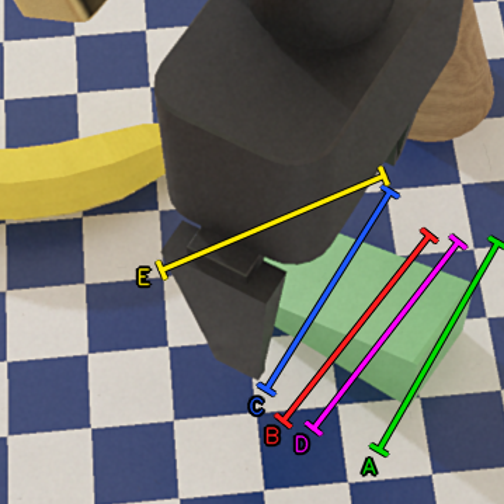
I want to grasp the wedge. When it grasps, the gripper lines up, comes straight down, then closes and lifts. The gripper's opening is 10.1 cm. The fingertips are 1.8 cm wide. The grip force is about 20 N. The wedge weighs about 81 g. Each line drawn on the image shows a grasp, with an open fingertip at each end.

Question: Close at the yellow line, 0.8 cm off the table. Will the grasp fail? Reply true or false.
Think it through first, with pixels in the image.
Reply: Open fingertips: (161, 270) and (383, 175)
Way in: clear.
The fingers overlap it by 0.6 cm from their tips.
They meet a corner or a slope.
That's too steep for friction to hold.
Answer: true
